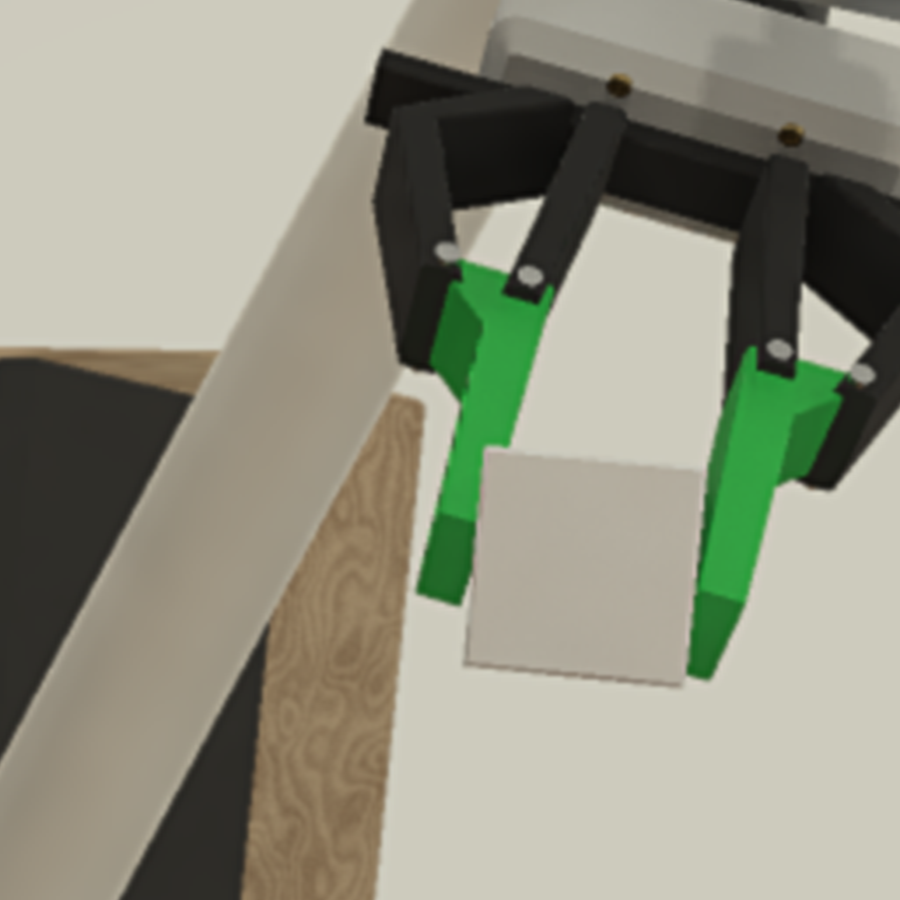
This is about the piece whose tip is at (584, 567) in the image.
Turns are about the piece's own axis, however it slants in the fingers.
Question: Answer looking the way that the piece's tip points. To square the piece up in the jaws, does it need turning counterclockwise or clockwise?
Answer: counterclockwise

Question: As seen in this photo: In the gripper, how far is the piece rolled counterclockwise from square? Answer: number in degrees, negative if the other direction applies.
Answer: 11

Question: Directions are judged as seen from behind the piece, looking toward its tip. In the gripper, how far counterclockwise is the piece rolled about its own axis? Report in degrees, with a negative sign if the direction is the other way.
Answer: -11

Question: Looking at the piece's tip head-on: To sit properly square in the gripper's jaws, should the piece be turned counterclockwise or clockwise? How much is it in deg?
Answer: 11° clockwise
